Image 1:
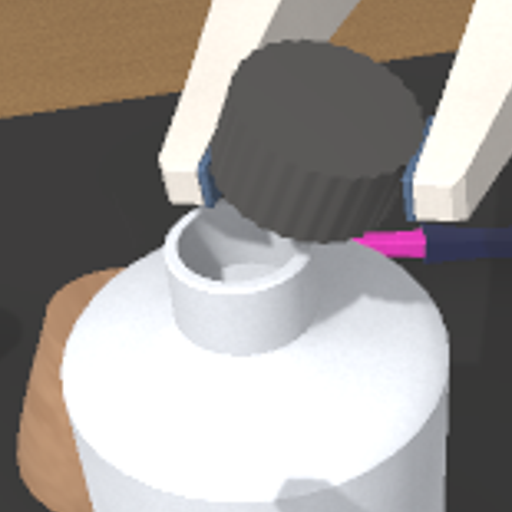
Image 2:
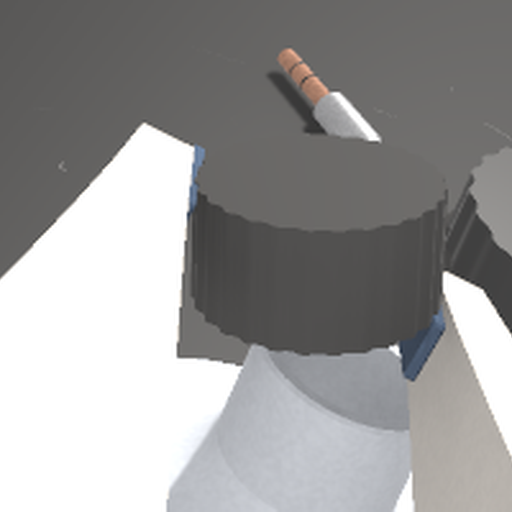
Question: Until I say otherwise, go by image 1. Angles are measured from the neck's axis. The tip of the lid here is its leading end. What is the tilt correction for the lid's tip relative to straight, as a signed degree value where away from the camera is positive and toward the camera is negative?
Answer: -9.3°

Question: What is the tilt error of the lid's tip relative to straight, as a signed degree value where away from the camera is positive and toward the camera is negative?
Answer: +9.3°

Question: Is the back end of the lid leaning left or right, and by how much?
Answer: Right, 18.6°

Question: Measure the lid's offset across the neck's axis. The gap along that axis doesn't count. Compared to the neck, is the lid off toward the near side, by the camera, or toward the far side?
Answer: Toward the far side, 2.1 mm.

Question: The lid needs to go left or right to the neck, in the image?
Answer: Left

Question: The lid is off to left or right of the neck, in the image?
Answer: Right

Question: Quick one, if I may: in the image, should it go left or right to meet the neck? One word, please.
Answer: left
